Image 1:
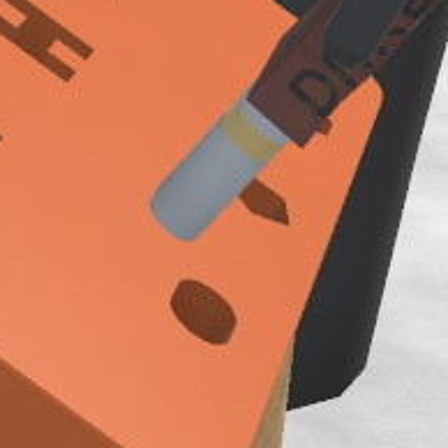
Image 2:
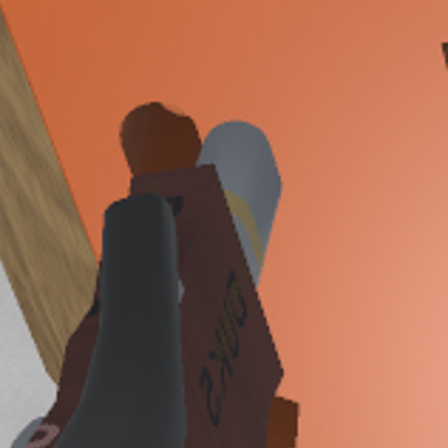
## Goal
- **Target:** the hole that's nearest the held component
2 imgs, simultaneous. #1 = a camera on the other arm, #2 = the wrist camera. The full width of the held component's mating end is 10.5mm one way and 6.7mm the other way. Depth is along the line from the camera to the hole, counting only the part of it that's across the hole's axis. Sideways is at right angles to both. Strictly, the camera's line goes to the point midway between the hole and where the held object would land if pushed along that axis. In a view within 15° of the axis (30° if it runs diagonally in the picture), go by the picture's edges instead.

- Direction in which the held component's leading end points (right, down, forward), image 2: [0.11, -0.54, 0.83]

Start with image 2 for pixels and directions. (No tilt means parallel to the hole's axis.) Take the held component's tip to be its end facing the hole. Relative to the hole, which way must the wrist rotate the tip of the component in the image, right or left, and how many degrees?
Left, 4 degrees

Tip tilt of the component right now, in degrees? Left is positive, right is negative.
-4°
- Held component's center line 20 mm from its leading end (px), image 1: x=295, y=85
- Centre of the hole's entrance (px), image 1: x=203, y=311

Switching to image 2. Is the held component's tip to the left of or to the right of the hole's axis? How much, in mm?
Right, 8 mm
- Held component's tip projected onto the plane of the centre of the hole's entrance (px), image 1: x=134, y=267
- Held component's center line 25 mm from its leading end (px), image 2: x=199, y=316

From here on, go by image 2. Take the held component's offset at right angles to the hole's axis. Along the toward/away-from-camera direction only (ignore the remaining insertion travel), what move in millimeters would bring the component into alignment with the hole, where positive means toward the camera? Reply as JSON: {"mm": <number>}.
{"mm": -5}

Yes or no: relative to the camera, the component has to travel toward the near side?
No
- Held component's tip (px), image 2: x=243, y=164
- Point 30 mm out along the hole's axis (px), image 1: x=364, y=112
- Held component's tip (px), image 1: x=175, y=213
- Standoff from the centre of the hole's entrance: 8 mm

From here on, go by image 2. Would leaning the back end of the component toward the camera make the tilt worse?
No
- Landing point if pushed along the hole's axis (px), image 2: x=249, y=124
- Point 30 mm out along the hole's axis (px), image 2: x=128, y=320
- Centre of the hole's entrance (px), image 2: x=164, y=153
